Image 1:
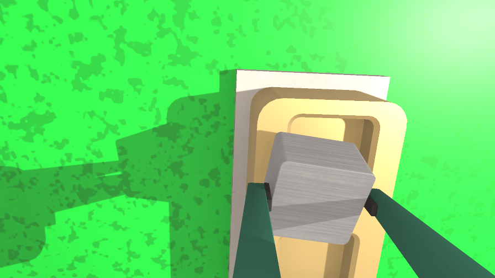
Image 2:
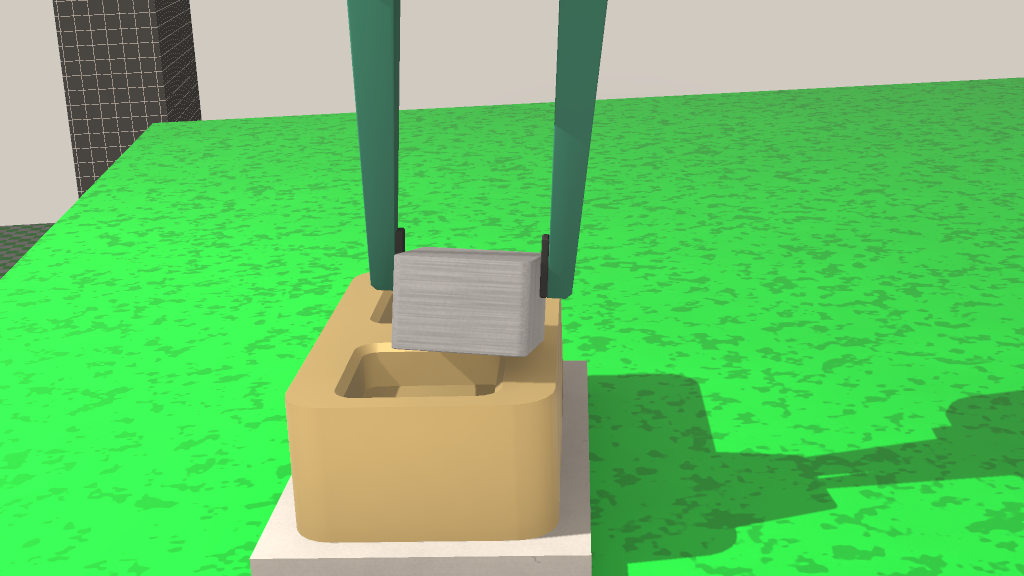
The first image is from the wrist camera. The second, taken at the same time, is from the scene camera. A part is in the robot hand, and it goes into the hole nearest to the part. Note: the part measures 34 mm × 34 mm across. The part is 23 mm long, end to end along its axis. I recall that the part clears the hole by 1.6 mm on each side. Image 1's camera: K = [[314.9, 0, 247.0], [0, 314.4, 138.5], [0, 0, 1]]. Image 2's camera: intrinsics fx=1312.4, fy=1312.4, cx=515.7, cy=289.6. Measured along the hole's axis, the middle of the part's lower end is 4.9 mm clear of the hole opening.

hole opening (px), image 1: (330, 159)
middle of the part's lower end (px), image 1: (306, 171)
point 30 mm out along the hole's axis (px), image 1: (357, 189)
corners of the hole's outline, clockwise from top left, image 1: (292, 117), (377, 120), (363, 197), (285, 197)
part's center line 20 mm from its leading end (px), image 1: (315, 201)
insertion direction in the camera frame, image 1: [-0.08, -0.29, 0.95]
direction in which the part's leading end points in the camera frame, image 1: [0.00, -0.46, 0.89]
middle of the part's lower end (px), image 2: (470, 343)
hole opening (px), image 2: (424, 367)
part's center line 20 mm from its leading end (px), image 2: (473, 266)
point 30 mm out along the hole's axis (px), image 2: (418, 254)
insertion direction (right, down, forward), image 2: [0.04, 0.96, 0.28]
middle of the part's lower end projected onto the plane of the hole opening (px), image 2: (471, 361)
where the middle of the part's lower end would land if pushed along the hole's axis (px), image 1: (303, 167)

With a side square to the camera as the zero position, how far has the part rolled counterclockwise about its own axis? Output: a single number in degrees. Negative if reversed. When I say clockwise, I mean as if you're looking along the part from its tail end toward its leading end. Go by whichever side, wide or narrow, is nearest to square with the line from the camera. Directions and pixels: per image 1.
-28.3

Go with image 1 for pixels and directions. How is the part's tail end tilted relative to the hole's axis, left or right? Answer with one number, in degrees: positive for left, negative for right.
4.4

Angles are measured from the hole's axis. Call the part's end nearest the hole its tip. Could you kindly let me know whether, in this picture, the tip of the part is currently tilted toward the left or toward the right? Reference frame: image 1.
The tip is tilted toward the right.

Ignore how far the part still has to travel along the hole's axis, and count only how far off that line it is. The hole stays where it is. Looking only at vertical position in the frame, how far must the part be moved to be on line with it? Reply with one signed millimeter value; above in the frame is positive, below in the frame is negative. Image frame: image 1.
+3.2 mm

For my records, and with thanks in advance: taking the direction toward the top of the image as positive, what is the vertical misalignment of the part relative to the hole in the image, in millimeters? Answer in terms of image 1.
-3.2 mm

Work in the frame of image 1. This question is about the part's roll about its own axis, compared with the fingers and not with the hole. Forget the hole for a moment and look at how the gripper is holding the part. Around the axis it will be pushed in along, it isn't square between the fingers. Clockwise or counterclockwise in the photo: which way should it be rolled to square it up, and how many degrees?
counterclockwise, 6.7 degrees

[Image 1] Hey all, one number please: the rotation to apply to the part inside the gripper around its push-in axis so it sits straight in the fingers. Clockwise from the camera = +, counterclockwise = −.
-6.7°

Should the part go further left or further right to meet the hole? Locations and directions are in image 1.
right

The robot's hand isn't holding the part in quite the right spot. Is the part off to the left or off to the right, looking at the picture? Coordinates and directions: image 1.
It's off to the left.

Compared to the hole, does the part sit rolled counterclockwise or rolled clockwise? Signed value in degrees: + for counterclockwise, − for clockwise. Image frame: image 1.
-6.6

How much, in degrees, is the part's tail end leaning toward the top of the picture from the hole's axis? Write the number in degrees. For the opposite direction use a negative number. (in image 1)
-10.6

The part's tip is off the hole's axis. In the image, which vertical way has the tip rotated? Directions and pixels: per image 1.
Up

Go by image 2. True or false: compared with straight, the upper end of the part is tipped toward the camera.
False
